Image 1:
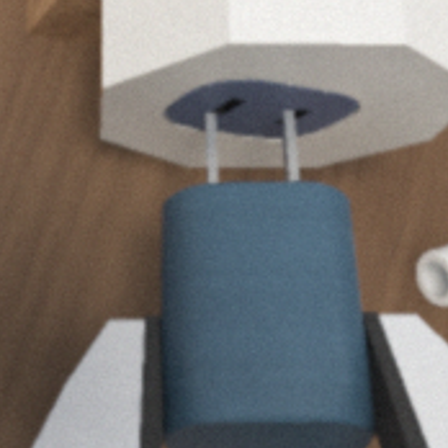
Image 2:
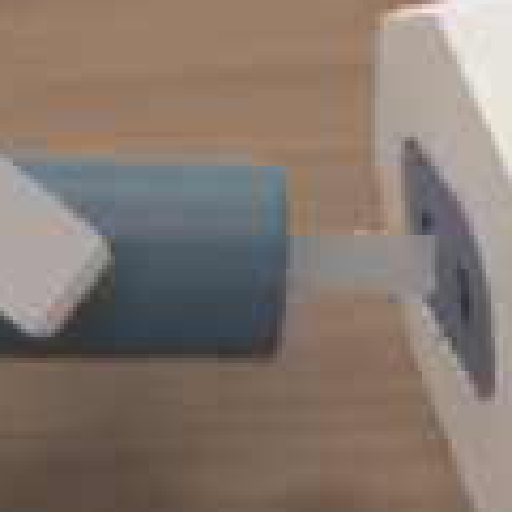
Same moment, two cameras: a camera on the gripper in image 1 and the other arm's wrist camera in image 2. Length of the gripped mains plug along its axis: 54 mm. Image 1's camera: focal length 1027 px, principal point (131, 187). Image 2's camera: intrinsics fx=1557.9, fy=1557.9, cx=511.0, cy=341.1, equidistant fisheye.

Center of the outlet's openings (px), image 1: (260, 112)
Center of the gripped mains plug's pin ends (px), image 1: (248, 120)
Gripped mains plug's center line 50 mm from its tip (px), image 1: (265, 415)
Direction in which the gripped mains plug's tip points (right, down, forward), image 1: [0.01, -0.87, 0.50]
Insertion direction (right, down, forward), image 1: [-0.01, -0.96, 0.27]
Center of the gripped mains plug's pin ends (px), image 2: (424, 261)
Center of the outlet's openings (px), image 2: (446, 267)
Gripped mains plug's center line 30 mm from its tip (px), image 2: (154, 257)
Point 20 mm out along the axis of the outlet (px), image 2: (271, 309)
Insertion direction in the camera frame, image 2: [0.94, -0.24, 0.26]
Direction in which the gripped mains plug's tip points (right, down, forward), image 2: [0.96, 0.01, 0.28]
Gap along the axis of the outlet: 1.8 mm
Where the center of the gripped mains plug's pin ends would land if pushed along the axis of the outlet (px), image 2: (439, 258)
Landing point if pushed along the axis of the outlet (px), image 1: (248, 110)
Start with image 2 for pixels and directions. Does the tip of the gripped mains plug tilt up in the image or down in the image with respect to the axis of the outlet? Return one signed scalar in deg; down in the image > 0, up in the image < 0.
14
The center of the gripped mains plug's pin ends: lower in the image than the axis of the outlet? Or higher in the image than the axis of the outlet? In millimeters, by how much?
Higher, 1.2 mm
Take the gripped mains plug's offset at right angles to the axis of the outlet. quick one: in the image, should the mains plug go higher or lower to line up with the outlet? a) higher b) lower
b
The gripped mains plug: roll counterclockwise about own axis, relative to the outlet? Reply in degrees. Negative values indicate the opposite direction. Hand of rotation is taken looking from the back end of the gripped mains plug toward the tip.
28
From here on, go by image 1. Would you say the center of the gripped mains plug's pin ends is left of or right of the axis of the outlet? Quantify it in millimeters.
Left, 2.0 mm
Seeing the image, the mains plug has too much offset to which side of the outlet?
The left
